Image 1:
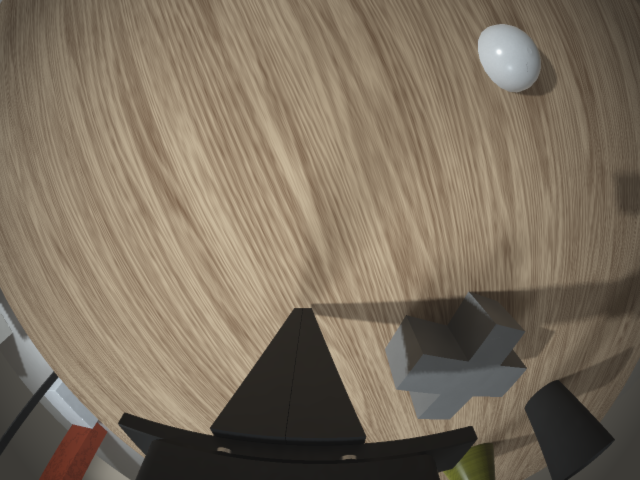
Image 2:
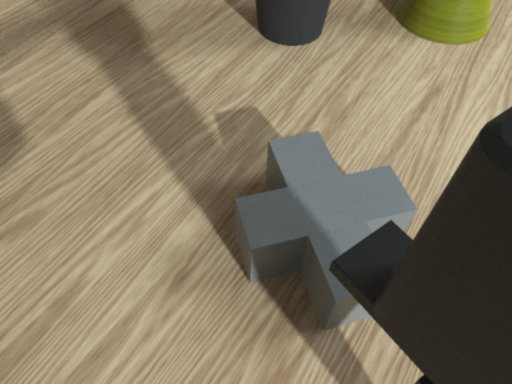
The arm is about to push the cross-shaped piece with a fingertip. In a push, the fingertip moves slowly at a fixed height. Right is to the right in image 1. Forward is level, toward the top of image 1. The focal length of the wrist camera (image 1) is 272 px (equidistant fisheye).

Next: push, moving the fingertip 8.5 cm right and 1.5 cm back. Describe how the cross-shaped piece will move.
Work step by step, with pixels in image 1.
The push goes from (303, 312) to (445, 327).
In image 1, it goes mostly right.
The center of mass is at (460, 361). Projected to the push's height, it's at (453, 349).
The push's line passes above the center of mass.
Pushing right, above the center of mass, turns it clockwise.
Answer: It slides, and turns clockwise by about 15° (seen from above).
